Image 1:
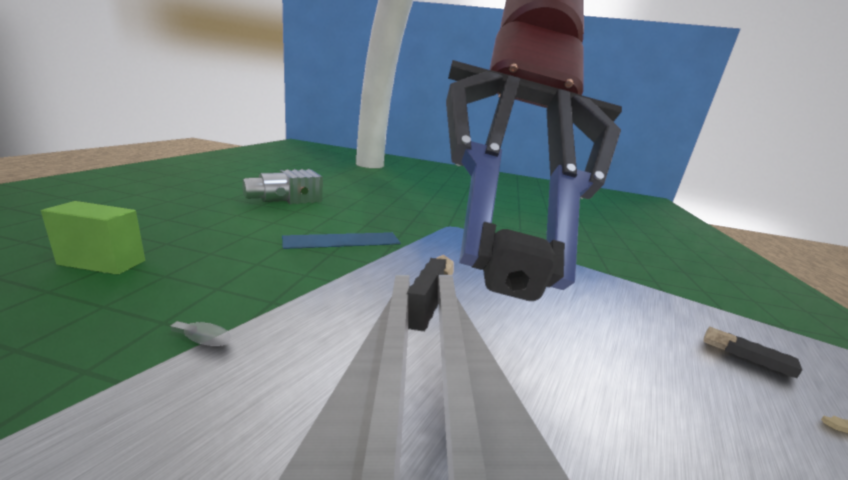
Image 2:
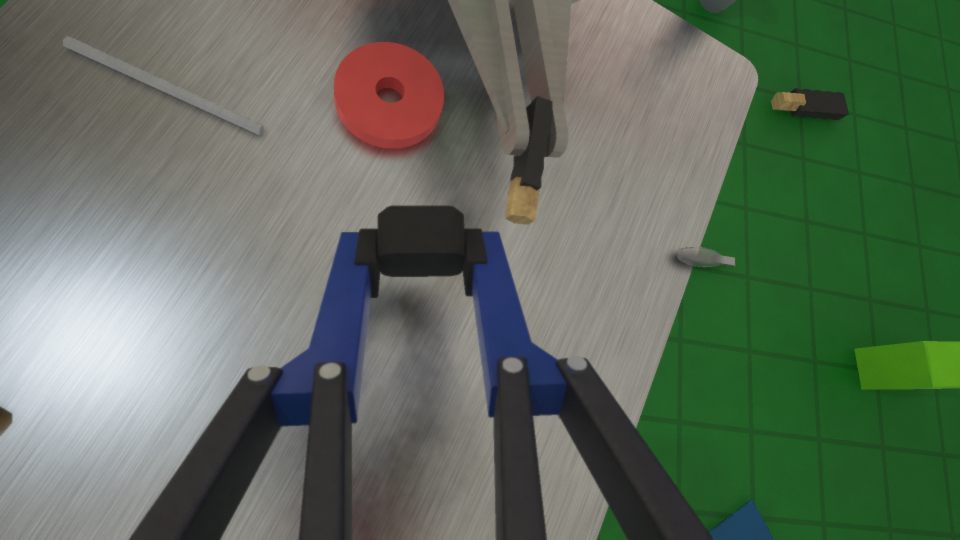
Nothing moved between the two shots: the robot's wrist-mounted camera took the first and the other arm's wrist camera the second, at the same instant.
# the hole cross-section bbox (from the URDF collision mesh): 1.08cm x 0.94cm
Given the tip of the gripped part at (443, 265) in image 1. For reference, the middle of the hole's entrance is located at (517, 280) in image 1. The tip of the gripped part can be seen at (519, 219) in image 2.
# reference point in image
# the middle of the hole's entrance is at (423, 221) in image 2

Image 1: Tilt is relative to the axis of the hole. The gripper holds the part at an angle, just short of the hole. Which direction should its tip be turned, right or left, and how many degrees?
Left, 8 degrees
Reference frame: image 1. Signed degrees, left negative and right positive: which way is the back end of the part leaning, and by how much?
-8°
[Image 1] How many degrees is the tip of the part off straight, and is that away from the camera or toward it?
9°, away from the camera
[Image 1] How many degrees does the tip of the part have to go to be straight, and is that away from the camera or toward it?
9°, toward the camera
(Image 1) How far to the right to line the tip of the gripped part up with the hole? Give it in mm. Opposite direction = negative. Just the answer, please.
30.3
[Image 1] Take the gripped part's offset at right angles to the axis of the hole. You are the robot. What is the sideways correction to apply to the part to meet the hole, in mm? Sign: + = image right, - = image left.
+30.3 mm
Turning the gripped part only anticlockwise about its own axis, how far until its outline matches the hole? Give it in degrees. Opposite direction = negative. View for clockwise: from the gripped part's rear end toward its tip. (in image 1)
-14
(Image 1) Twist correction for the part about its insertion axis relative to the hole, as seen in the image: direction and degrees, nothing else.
clockwise 14°
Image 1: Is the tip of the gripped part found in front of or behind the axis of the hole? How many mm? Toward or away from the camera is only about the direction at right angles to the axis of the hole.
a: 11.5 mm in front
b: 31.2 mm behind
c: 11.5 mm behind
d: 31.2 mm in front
a
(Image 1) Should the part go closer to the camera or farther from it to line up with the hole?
Farther
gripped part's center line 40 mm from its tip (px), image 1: (417, 308)
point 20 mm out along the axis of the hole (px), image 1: (525, 308)
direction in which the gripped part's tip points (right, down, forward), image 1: [0.25, -0.28, 0.93]
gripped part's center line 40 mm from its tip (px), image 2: (535, 113)
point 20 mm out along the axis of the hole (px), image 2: (422, 166)
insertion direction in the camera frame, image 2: [0.04, 0.96, -0.28]
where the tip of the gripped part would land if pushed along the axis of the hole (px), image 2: (519, 223)
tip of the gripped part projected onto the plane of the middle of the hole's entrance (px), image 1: (443, 264)
